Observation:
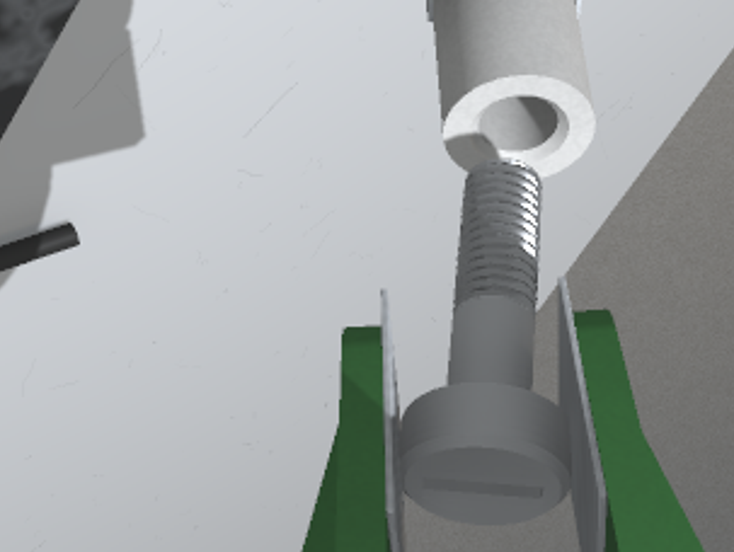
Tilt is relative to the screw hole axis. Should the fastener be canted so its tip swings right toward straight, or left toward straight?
Left
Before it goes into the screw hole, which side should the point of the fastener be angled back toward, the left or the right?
It should be angled back toward the left.
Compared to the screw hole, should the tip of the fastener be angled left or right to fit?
Left.
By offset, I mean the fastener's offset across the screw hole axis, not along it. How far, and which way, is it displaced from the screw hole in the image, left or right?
2.8 mm left
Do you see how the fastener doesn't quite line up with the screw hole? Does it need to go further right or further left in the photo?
It needs to go further right.
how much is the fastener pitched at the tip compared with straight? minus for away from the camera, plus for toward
-2°
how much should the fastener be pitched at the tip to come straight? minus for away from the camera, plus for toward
+2°
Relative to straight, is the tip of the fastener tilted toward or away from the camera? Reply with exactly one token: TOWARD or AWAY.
AWAY
